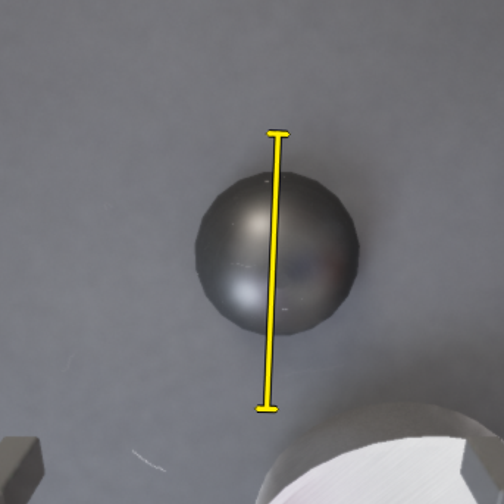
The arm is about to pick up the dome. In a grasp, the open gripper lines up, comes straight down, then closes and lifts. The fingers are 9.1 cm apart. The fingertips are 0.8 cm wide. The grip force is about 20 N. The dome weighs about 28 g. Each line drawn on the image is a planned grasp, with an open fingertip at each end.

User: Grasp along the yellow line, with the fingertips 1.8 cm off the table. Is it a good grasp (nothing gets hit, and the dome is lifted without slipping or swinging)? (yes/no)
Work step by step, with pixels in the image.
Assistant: Open fingertips: [266, 408] and [278, 133]
Way in: clear.
The fingers overlap it by 1.0 cm from their tips.
They meet a corner or a slope.
That's too steep for friction to hold.
Answer: no
